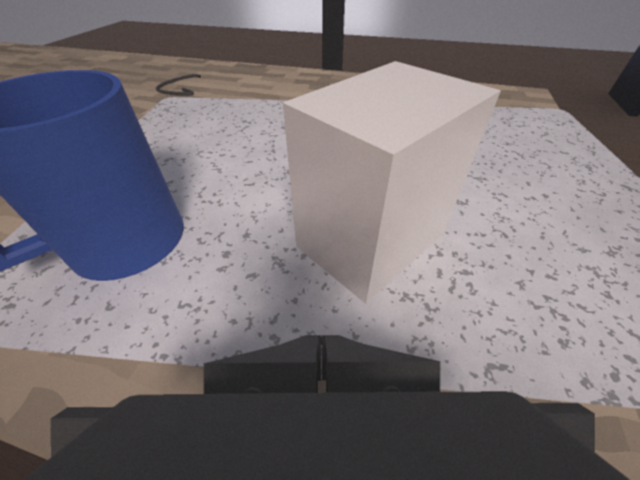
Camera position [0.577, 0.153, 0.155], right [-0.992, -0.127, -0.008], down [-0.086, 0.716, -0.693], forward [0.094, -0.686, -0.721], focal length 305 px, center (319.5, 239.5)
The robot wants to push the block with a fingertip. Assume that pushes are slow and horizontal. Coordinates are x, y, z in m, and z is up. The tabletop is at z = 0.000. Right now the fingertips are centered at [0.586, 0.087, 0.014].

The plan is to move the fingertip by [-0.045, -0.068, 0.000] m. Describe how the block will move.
It slides, and turns counterclockwise by about 30° (seen from above).

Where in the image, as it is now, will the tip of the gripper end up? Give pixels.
[407, 248]

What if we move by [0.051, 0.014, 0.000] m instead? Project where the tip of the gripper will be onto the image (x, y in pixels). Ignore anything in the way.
[209, 358]

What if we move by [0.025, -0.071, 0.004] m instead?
[295, 231]

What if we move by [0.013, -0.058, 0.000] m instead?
[311, 251]

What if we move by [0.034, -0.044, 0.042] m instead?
[264, 212]

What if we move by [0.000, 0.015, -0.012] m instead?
[317, 383]
